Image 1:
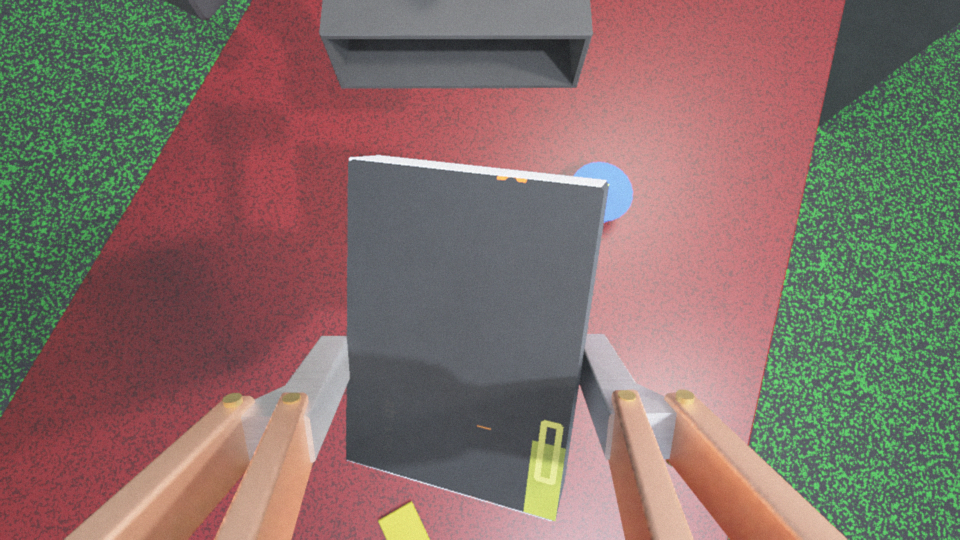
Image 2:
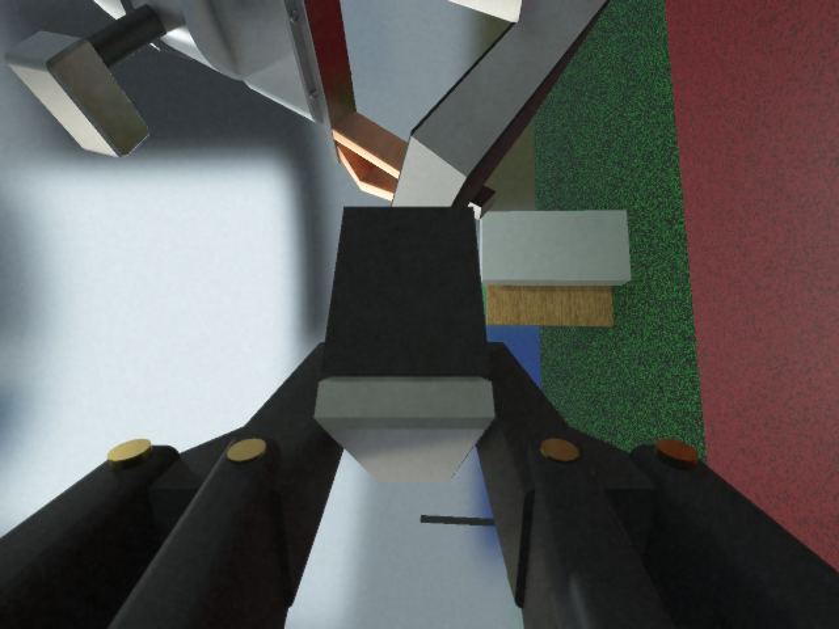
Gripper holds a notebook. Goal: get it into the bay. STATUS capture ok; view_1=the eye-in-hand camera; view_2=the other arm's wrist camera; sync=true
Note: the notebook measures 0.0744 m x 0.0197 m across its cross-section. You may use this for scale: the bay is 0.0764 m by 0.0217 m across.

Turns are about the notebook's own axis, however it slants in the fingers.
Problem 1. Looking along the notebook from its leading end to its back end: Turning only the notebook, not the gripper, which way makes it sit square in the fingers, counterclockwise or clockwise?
Counterclockwise

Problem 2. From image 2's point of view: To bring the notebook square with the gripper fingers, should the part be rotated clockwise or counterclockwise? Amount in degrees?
Counterclockwise, 18°

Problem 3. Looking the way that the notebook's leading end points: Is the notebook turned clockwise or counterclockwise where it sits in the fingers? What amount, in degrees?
Counterclockwise, 18°

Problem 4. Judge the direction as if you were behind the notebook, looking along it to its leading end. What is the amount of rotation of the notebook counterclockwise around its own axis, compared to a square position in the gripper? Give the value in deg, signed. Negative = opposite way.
18
